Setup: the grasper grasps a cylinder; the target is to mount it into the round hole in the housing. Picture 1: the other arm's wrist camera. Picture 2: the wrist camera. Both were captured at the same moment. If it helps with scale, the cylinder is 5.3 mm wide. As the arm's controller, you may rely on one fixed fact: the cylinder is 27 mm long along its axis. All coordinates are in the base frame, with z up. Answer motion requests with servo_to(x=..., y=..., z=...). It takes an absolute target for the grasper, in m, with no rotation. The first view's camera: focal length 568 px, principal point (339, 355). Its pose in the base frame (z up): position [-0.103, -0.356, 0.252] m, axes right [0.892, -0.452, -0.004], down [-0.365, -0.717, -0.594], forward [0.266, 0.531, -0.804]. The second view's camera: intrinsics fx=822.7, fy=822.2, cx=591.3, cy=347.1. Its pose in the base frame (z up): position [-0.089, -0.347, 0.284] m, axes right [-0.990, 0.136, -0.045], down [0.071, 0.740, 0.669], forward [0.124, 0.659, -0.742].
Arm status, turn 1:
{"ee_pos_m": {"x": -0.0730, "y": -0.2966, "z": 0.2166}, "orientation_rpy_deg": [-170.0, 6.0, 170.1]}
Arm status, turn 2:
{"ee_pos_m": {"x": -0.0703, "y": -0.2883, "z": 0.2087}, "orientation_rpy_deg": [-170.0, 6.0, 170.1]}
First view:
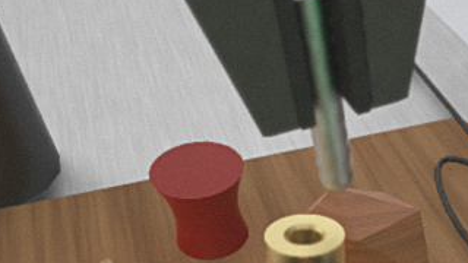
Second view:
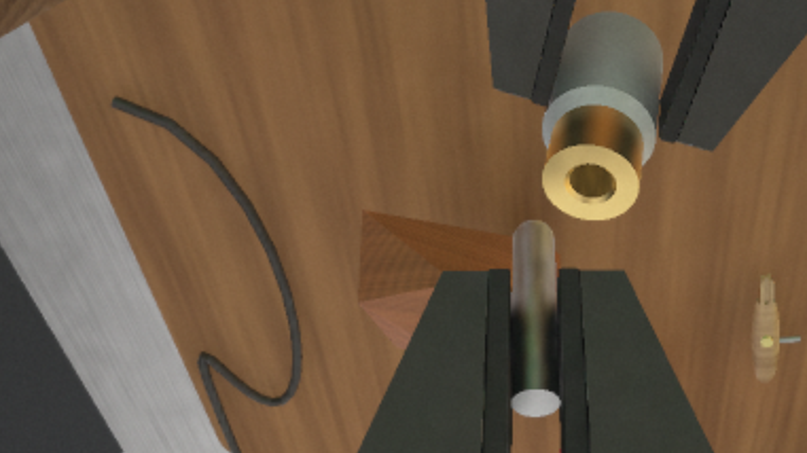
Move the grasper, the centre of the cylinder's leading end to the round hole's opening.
servo_to(x=-0.0780, y=-0.2916, z=0.2052)
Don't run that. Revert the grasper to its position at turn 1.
servo_to(x=-0.0730, y=-0.2966, z=0.2166)
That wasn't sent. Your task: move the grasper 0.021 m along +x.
servo_to(x=-0.0493, y=-0.2883, z=0.2087)
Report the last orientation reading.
[-170.0, 6.0, 170.1]
